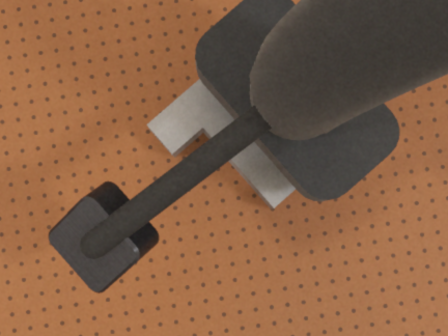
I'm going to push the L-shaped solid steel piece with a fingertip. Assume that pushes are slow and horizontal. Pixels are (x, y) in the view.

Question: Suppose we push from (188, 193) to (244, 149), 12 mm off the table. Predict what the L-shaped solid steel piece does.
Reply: It slides, and turns counterclockwise by about 20° (seen from above).
